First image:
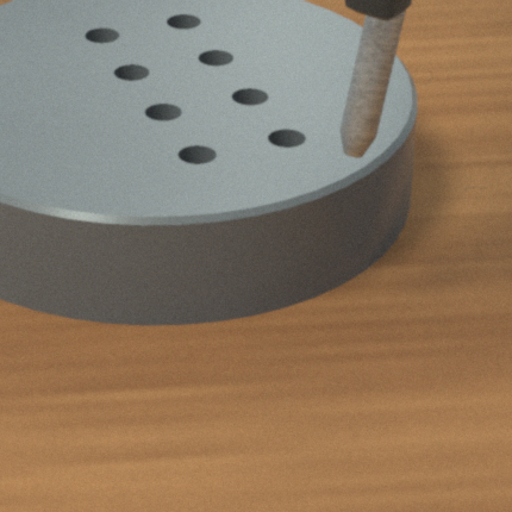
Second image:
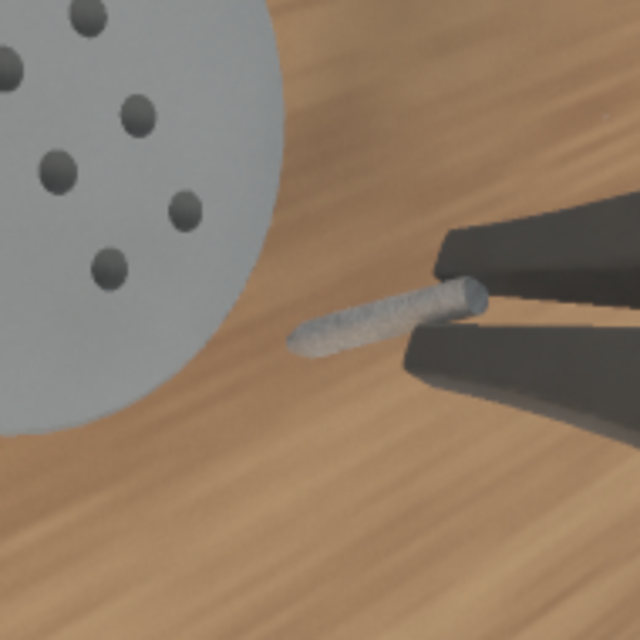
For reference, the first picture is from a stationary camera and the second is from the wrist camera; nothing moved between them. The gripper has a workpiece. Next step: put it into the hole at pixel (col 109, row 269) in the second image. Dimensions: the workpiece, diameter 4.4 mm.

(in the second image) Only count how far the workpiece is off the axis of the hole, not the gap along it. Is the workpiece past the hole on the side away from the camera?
Yes
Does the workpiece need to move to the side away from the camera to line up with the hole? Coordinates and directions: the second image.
No
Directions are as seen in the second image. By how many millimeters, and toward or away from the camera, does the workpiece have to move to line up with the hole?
21.3 mm toward the camera.
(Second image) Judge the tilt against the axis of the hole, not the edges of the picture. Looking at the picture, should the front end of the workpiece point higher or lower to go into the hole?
higher
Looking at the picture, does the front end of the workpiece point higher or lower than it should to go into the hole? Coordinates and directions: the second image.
lower
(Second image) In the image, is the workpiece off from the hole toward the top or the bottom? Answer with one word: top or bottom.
bottom
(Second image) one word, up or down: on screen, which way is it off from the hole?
down
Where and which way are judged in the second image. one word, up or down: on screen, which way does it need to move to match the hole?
up
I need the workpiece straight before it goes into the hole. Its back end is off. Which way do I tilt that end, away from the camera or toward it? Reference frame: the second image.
Toward the camera.
